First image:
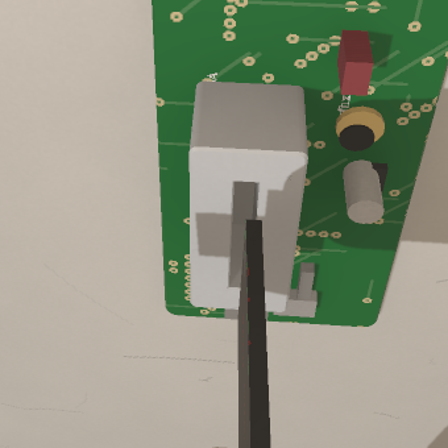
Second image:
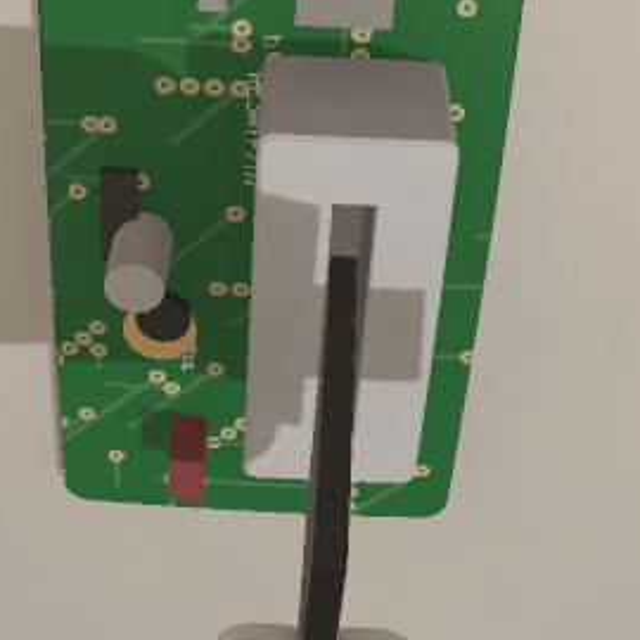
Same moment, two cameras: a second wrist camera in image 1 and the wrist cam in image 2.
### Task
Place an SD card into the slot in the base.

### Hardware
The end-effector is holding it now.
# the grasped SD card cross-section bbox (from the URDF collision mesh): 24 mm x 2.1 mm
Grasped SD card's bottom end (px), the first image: (248, 271)
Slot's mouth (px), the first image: (243, 239)
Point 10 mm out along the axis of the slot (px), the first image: (241, 298)
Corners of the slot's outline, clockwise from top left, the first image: (234, 182), (259, 183), (250, 289), (228, 288)
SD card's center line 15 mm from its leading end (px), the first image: (251, 372)
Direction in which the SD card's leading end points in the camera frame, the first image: [0.03, -0.63, 0.78]
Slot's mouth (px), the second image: (343, 328)
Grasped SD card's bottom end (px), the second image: (332, 372)
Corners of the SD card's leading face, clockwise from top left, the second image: (330, 253), (357, 255), (333, 475), (309, 473)
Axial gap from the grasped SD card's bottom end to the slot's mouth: 0.6 cm
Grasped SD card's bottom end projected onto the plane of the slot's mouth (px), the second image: (332, 329)
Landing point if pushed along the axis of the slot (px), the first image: (249, 239)
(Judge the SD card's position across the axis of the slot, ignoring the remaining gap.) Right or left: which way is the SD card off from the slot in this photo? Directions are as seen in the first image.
It's off to the right.
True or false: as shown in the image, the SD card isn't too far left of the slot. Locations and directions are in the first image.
True
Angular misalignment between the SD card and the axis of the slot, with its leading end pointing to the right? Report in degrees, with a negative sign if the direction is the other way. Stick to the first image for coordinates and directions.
-2.0
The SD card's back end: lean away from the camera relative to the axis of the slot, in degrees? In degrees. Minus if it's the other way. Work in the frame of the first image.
0.3
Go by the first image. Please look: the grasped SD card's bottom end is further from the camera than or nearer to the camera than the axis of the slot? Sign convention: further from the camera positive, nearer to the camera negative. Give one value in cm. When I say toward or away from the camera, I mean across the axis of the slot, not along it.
0.0
